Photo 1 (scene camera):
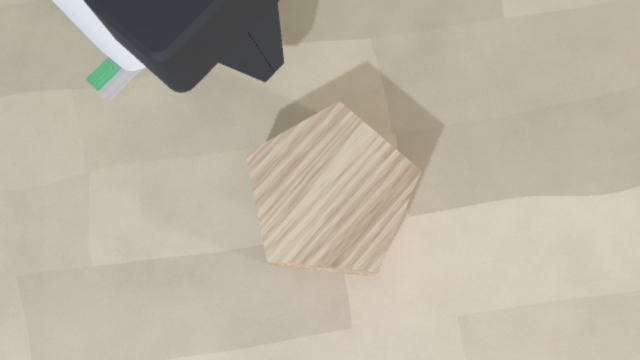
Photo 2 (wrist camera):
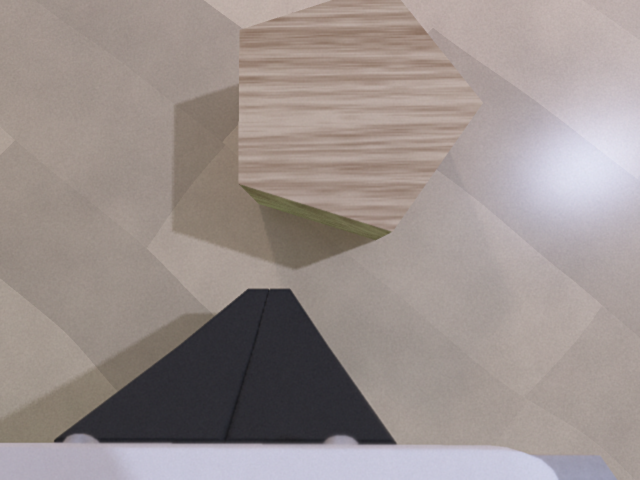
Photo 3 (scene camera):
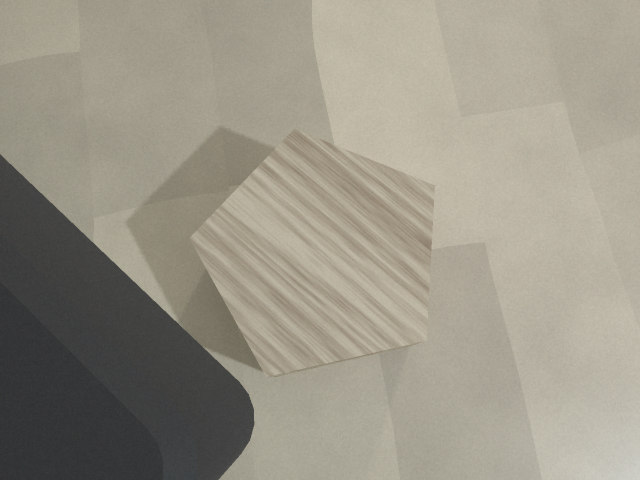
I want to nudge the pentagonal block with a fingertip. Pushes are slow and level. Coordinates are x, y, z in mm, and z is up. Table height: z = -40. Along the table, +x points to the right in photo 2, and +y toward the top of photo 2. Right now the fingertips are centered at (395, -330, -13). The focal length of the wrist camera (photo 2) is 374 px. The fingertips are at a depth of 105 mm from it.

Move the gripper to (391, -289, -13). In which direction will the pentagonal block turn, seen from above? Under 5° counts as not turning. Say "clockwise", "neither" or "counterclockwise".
clockwise
